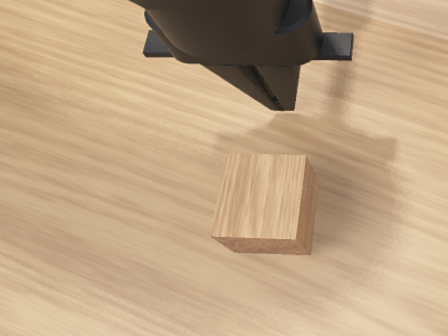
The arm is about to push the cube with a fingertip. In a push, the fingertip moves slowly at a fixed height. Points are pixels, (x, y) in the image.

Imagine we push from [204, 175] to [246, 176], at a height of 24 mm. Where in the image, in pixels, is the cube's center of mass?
[269, 205]

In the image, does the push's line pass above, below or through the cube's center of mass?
Above it

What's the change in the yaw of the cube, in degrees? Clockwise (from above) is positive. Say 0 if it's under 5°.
23
